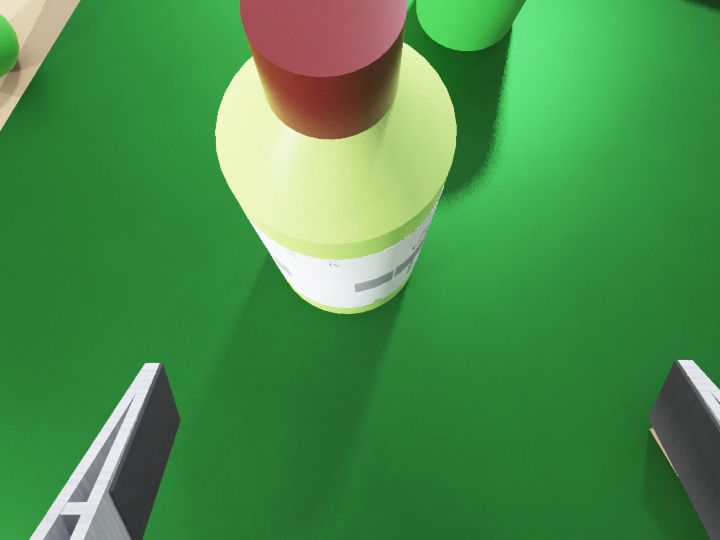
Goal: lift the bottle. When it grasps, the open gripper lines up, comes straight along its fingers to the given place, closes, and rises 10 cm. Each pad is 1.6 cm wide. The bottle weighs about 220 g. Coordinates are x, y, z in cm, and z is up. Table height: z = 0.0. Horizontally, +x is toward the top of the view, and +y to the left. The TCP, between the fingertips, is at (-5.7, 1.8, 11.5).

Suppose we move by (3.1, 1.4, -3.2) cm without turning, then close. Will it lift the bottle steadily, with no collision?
No.
